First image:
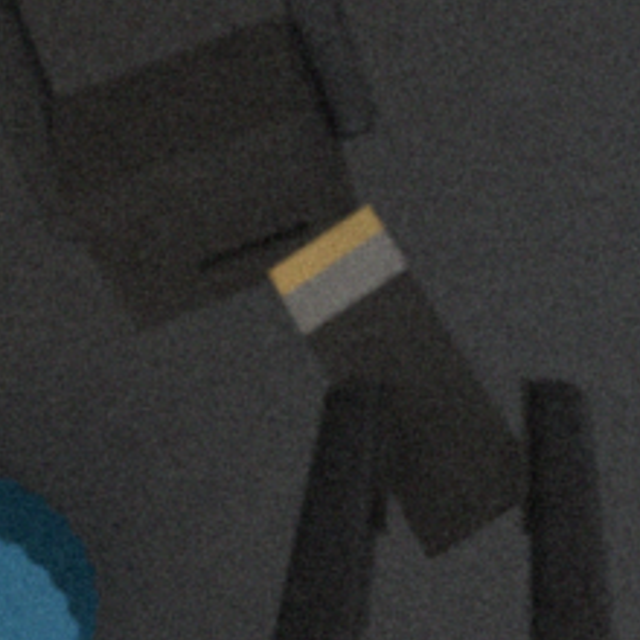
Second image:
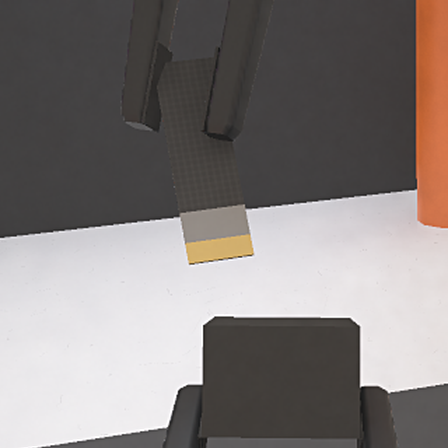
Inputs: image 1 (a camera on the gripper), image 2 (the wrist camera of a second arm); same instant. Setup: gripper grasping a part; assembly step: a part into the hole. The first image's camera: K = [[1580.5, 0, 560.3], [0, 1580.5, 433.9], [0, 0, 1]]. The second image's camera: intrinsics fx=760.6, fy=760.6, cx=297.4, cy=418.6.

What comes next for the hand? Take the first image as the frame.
Tilt the part's tail end 12.9 degrees left and 4.2 degrees toward the camera, pivoting on its tip. Twist it 7.8 degrees clockwise, as seen from its tail end. Shift the part 7.2 mm left and 8.5 mm away from the camera. Then slide it straight in.

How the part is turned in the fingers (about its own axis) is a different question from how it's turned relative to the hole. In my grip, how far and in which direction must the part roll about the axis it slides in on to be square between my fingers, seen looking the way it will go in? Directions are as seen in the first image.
23.3° clockwise

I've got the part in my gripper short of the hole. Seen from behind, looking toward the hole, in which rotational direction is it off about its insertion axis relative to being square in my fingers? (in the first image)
Counter-clockwise

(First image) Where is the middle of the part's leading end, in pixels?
(320, 240)

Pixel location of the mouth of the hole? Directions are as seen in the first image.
(253, 248)

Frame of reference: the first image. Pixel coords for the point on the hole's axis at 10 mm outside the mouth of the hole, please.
(263, 305)

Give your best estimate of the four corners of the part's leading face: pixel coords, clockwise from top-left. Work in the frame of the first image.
(269, 272), (368, 205), (371, 209), (272, 275)

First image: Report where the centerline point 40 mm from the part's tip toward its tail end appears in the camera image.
(483, 516)

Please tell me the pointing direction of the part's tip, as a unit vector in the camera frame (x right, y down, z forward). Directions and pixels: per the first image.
[-0.45, -0.69, 0.57]

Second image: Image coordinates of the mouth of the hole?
(270, 325)

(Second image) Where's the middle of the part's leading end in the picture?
(221, 259)

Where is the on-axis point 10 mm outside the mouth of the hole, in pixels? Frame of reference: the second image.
(270, 274)

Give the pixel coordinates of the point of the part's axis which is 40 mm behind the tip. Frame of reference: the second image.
(185, 65)

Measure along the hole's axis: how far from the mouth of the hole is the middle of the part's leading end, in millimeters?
11.4 mm

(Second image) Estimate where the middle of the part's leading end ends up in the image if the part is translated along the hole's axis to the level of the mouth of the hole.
(221, 320)

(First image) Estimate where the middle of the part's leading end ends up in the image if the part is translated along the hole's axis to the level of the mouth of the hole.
(305, 175)

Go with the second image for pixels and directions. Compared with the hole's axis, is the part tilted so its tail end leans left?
yes

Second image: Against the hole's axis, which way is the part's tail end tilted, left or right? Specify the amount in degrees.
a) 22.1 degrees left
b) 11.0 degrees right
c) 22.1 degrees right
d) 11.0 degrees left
d

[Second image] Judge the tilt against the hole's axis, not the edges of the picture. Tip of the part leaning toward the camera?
Yes

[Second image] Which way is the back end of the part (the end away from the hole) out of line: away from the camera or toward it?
Away from the camera
